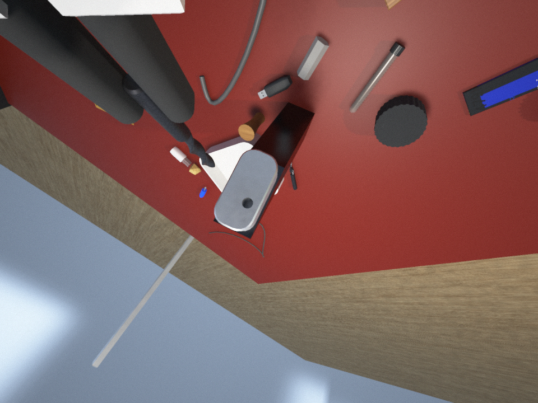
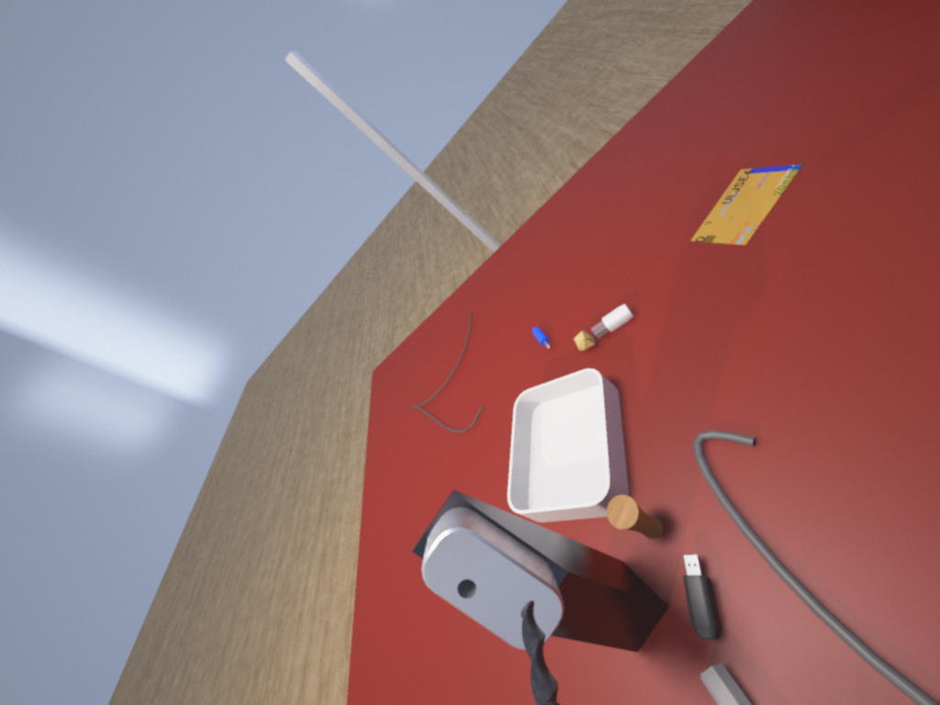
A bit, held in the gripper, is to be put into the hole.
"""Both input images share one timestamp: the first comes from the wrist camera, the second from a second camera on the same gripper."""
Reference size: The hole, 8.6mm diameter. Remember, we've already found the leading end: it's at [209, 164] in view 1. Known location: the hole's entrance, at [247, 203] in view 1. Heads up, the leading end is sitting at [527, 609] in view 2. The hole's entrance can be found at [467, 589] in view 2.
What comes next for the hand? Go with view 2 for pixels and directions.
Move the bit 22.6 mm to the left and 13.4 mm further from the camera. Then guide it straight in.
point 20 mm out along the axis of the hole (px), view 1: [244, 198]
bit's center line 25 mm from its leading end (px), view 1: [195, 148]
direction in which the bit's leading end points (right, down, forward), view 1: [0.01, 0.14, 0.99]
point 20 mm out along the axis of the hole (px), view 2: [466, 619]
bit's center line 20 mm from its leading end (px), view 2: [537, 653]
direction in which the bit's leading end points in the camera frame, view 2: [0.00, 0.00, 1.00]
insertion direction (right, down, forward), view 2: [0.00, 0.00, 1.00]
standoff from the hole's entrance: 37.9 mm
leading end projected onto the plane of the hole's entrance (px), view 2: [515, 553]
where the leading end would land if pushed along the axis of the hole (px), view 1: [223, 179]
